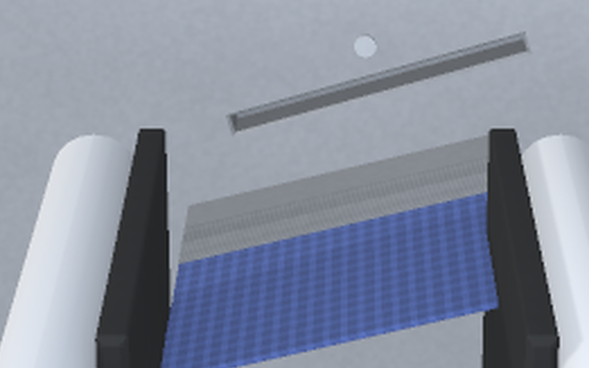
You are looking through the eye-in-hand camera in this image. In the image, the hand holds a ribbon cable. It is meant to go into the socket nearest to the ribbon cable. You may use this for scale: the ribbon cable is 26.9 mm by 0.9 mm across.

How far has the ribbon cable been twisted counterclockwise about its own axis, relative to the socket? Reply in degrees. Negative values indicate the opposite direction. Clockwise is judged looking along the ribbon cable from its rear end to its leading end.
-2

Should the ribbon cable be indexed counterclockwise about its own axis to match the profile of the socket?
Yes

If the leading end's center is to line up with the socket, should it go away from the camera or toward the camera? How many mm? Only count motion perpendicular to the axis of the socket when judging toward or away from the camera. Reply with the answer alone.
Toward, 4.1 mm

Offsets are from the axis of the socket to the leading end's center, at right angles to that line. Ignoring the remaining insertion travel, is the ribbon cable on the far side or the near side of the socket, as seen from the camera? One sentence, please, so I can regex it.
It is on the far side.

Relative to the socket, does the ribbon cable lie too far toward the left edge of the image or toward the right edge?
It lies too far toward the left edge.

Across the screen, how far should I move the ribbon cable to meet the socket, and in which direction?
2.9 mm to the right

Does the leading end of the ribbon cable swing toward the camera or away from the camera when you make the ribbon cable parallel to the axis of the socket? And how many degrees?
Away, 4 degrees

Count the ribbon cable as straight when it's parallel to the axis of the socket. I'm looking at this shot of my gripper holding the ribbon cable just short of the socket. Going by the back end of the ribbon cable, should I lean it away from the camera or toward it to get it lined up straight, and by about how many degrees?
Toward the camera, 4°

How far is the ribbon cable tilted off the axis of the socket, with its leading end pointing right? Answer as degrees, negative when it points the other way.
-1

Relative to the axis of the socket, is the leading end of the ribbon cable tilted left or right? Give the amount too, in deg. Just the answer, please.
Left, 1 degree

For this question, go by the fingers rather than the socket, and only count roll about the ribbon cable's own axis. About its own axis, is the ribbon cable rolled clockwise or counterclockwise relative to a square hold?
Counterclockwise

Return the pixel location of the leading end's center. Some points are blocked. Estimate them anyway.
(341, 174)

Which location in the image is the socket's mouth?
(377, 84)

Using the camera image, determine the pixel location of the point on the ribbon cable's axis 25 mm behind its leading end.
(338, 325)

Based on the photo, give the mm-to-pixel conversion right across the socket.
11.0

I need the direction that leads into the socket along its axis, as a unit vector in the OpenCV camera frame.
[0.03, -0.23, 0.97]

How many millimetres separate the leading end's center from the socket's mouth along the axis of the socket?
11.7 mm

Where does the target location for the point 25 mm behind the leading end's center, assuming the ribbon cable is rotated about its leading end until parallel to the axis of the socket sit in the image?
(334, 301)

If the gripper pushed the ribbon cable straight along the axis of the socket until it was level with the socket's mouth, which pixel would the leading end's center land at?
(344, 126)
